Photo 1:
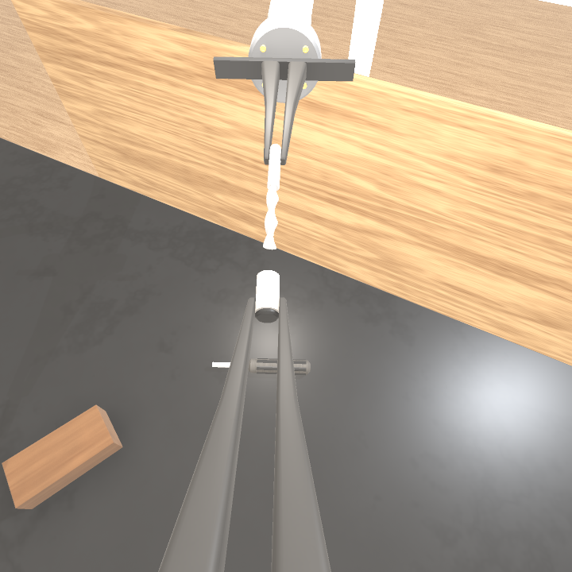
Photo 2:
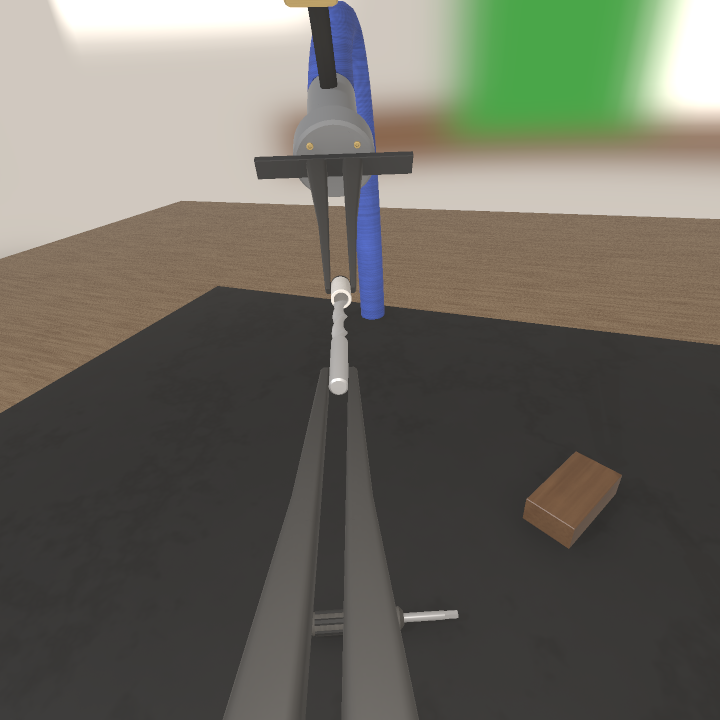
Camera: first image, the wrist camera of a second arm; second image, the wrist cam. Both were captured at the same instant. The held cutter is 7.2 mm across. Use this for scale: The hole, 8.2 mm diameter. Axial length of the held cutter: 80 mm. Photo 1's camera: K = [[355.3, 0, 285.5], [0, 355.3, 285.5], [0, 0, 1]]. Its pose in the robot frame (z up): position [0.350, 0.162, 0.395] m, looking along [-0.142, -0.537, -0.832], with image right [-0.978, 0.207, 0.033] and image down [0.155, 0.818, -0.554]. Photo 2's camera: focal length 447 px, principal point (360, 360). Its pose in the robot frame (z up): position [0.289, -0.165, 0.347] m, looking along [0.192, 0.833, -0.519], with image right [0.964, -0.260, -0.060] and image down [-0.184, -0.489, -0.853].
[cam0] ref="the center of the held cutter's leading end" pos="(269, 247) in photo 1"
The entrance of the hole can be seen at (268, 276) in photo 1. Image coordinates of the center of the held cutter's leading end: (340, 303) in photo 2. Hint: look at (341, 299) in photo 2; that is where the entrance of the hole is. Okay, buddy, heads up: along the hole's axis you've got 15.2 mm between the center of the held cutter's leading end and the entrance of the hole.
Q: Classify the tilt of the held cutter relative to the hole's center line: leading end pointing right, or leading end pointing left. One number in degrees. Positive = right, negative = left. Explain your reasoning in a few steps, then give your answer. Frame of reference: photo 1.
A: Leading end at (269, 247)
50 mm back along its center line: (273, 180)
If it were straight, that would be at (271, 181)
The difference has a component of 1.8 px right
At about 1.68 px/mm, that's 1.8 / 1.68 = 1.1 mm
Its tail end leans asin(1.1 / 50) = 1° that way, so its leading end points left
Final answer: -1

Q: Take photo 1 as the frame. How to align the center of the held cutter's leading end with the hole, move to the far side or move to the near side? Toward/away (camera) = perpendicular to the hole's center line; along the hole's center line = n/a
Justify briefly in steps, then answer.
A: Photo 1: leading end at (269, 247), hole at (268, 276)
Photo 2: leading end at (340, 303), hole at (341, 299)
Let g be the gap along the axis, d the offset away from photo 1's camera, and s the offset to the right in photo 1
s ≈ 0.3 mm
In photo 1 it looks 14.9 mm out along the axis: 0.83 g - 0.56 d = 14.9
In photo 2 it looks 2.1 mm out along the axis: 0.38 g + 0.92 d + 0.06 s = 2.1
Solving: g = 15.2 mm, d = -4.0 mm
Final answer: Far side

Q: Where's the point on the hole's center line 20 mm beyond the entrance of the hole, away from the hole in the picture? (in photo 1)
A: (269, 245)

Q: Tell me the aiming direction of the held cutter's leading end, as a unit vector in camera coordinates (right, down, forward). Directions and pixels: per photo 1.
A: [-0.02, 0.85, -0.53]

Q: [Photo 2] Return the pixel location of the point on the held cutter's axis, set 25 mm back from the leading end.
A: (339, 323)

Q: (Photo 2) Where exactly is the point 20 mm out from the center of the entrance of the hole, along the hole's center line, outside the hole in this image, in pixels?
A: (341, 314)

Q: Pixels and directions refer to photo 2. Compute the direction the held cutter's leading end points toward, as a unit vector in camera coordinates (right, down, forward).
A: [-0.03, -0.49, 0.87]

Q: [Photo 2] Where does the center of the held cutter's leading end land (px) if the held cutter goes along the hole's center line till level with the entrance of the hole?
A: (339, 292)

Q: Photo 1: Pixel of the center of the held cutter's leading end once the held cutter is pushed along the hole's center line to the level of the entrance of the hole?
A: (269, 271)
